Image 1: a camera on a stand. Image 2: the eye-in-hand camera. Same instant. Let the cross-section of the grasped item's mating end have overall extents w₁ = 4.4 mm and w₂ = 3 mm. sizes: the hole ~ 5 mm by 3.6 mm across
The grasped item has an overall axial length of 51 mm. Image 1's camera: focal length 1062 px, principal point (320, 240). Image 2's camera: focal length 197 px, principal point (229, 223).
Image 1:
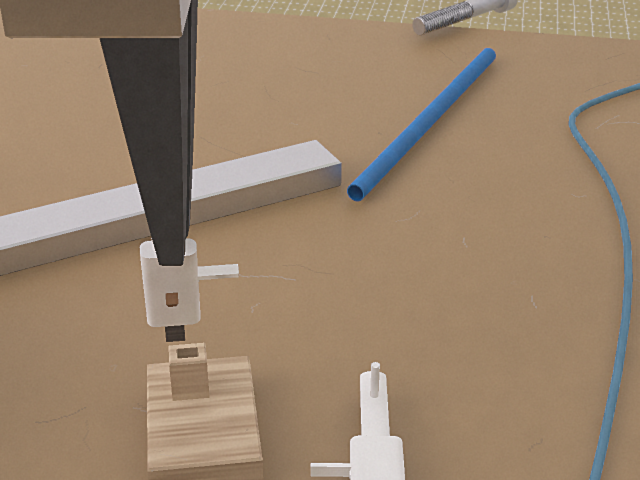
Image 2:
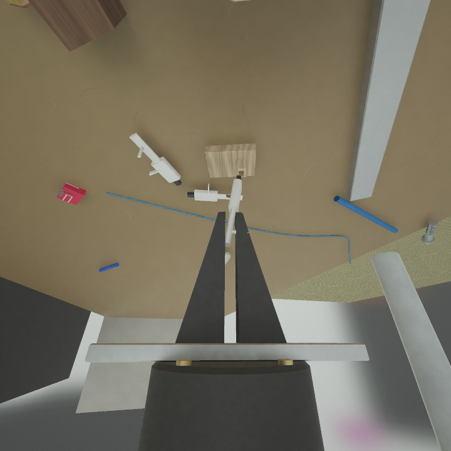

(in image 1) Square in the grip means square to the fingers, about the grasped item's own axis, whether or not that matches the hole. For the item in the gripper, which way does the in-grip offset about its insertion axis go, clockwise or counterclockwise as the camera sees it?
counterclockwise

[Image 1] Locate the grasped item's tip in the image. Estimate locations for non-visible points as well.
(175, 336)

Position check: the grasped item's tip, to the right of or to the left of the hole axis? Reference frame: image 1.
Left

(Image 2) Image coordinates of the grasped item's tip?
(239, 177)

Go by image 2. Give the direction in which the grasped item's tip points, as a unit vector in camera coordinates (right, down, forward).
[0.16, -0.86, 0.49]

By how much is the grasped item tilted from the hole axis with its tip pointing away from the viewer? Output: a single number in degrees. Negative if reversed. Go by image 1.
9

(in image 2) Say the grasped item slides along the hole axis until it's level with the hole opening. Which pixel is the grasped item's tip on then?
(238, 171)

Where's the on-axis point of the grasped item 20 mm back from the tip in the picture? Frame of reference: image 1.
(170, 274)

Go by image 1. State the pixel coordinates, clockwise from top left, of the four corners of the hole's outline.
(176, 348), (197, 347), (198, 356), (176, 358)

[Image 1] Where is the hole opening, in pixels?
(187, 352)

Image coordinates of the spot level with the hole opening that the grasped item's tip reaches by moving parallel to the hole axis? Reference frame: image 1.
(177, 357)

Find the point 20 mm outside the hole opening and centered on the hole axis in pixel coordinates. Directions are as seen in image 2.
(241, 195)

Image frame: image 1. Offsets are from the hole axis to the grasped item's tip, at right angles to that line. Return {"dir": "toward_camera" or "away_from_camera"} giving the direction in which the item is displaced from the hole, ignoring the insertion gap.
{"dir": "toward_camera"}

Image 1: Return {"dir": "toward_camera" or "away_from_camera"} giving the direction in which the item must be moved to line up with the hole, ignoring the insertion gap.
{"dir": "away_from_camera"}

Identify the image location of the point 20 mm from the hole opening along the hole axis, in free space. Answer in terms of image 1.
(181, 282)

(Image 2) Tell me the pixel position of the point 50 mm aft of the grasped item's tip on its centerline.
(227, 243)

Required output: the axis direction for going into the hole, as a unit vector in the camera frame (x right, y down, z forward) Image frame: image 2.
[0.00, -0.86, 0.51]

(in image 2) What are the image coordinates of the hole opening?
(241, 173)
